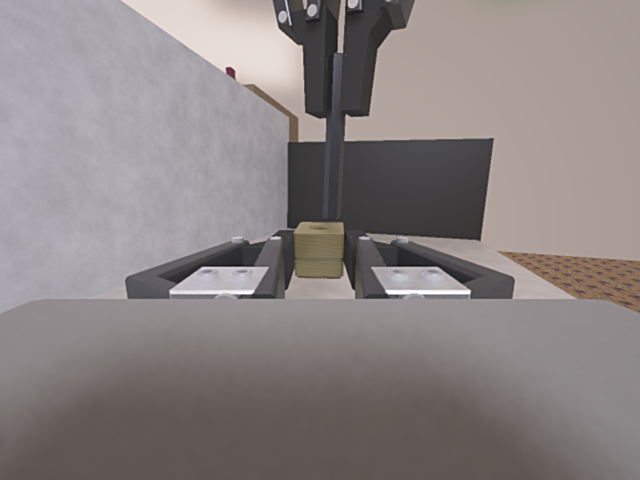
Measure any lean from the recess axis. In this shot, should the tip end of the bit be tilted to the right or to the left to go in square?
It should be tilted to the right.
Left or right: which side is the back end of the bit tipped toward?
Right
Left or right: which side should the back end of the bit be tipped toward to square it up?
Left
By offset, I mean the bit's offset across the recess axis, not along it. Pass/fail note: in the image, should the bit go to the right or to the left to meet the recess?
To the left
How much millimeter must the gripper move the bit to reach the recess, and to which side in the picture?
6.0 mm to the left
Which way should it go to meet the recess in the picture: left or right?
Left
